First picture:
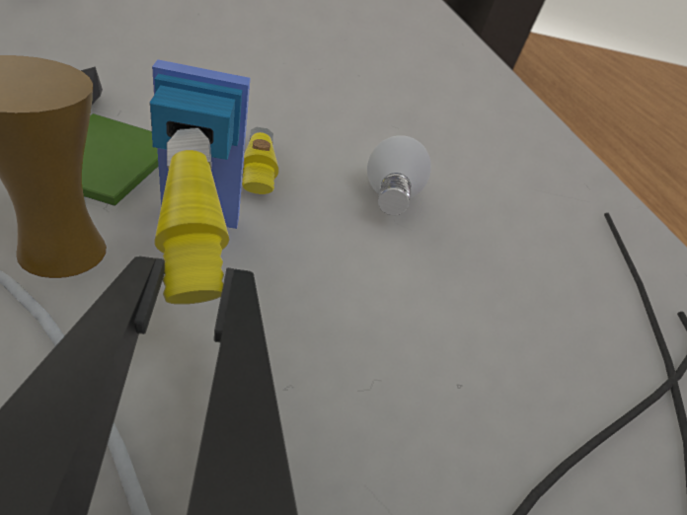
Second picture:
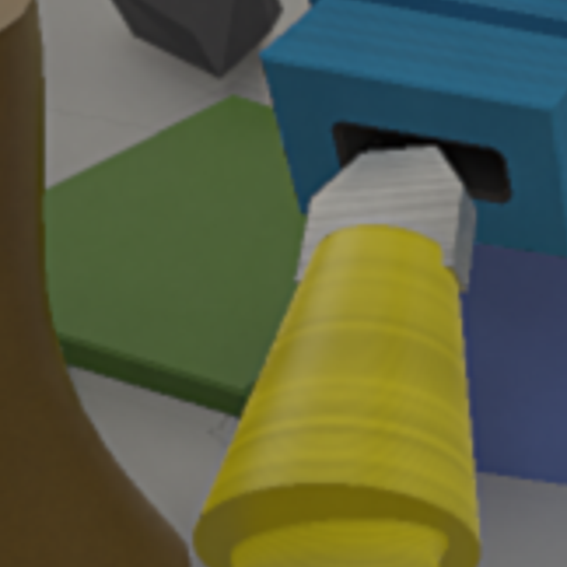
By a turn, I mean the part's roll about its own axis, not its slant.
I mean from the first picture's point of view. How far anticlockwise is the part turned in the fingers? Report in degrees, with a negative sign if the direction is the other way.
+10
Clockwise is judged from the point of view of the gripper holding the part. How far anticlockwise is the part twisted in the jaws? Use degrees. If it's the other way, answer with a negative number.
+10
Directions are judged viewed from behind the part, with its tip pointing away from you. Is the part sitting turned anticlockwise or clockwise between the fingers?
anticlockwise
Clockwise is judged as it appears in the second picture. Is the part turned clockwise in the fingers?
no
